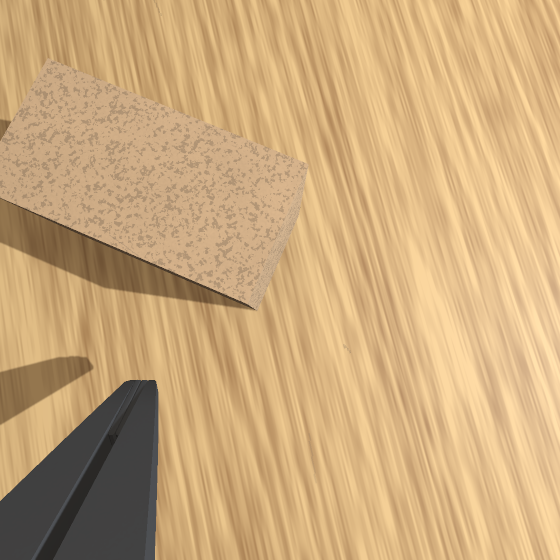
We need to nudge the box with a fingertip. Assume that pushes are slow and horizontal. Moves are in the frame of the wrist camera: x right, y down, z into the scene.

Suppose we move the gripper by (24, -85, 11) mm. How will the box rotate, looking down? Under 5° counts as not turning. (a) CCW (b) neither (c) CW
a

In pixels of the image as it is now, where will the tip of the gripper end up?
(219, 152)

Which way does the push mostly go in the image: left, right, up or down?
up

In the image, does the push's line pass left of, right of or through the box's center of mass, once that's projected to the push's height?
Right of it

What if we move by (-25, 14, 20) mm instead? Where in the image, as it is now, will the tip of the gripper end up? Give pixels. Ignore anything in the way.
(102, 405)

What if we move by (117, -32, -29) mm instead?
(540, 295)
